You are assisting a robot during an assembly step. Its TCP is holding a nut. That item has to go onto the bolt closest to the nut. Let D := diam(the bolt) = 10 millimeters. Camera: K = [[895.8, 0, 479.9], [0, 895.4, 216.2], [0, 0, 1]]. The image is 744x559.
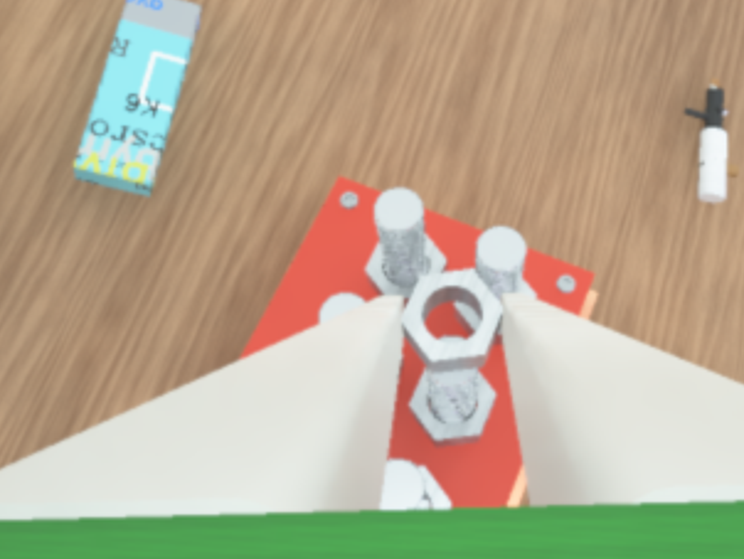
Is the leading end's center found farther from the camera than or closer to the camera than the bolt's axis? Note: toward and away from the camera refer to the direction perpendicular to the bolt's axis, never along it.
Farther
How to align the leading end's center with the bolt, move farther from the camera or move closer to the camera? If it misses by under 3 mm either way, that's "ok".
Closer
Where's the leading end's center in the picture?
(452, 329)
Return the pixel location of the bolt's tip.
(452, 360)
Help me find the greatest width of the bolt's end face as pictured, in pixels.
52 px
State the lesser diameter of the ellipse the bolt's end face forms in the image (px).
50 px
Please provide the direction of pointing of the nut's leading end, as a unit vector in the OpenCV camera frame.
[-0.02, 0.43, 0.90]
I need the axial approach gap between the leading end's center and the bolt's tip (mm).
0.2 mm
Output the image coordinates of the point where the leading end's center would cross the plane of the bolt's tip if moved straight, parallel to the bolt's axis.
(452, 329)
